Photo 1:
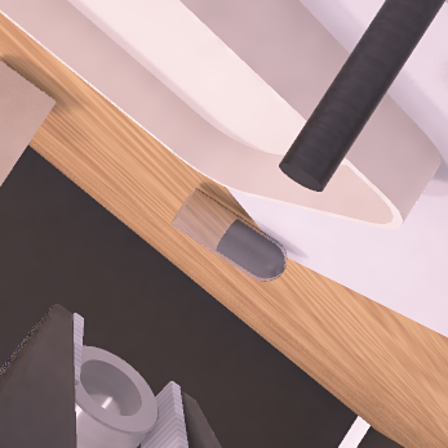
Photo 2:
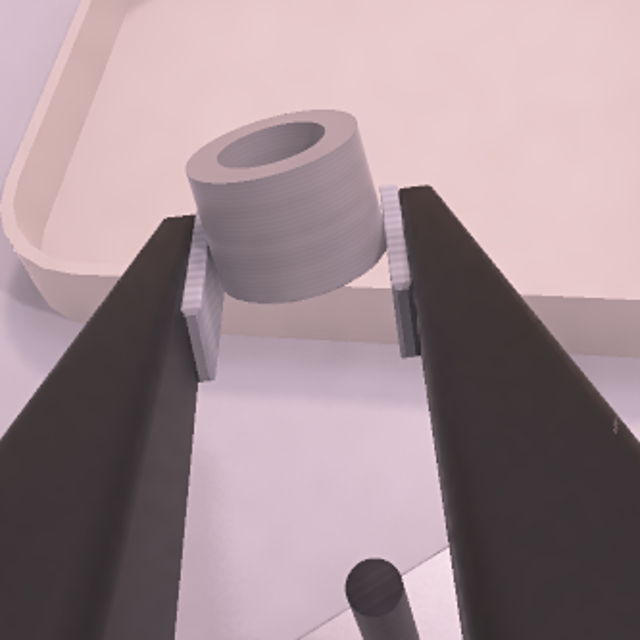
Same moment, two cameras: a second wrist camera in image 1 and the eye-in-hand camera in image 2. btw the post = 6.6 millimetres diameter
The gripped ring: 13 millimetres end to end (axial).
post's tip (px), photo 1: (300, 177)
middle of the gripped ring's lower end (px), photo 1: (110, 387)
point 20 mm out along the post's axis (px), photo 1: (217, 306)
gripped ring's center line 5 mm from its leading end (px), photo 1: (93, 408)
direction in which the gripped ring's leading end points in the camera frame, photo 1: [0.52, -0.72, -0.46]
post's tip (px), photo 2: (374, 587)
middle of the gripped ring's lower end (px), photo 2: (305, 261)
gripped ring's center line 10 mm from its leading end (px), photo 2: (278, 171)
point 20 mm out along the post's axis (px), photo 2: (347, 511)
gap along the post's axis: 37.5 mm
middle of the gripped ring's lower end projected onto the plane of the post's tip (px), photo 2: (357, 436)
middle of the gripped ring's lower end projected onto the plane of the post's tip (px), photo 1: (245, 179)
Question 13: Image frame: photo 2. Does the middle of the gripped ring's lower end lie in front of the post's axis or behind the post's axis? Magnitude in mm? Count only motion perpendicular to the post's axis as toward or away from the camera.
behind, 18.2 mm
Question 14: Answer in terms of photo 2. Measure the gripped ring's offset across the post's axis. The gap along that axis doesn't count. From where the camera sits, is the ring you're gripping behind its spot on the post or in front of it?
Behind
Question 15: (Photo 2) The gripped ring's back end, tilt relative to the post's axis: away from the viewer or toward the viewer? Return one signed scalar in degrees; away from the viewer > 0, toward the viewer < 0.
29.4
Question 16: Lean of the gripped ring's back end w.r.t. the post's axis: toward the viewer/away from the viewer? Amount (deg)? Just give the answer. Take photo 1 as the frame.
away, 28.9°
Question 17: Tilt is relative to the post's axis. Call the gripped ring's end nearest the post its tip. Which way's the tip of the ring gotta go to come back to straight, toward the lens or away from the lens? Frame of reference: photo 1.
Away
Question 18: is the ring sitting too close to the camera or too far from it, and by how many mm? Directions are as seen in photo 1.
too far from the camera, 17.4 mm
